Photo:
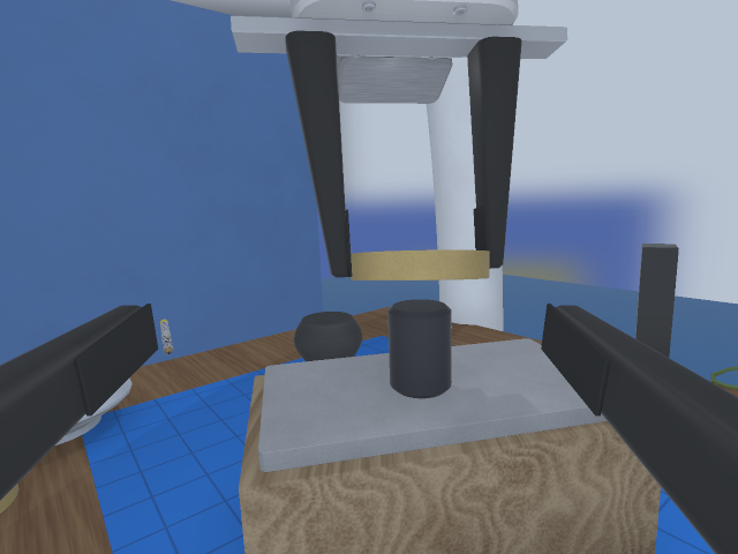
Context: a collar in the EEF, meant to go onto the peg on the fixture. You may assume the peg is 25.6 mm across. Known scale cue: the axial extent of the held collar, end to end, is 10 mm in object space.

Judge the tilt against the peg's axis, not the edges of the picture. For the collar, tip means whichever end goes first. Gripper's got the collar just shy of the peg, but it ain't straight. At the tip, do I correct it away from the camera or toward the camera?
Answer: Away
